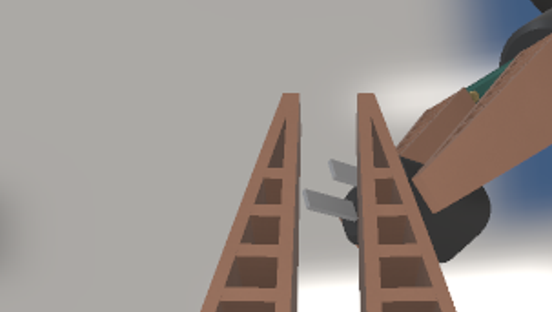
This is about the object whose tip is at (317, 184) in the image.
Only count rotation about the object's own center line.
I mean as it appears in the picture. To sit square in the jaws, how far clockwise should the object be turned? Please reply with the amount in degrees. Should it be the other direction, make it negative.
19
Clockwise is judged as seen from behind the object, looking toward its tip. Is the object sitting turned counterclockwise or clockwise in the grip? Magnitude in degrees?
19° clockwise
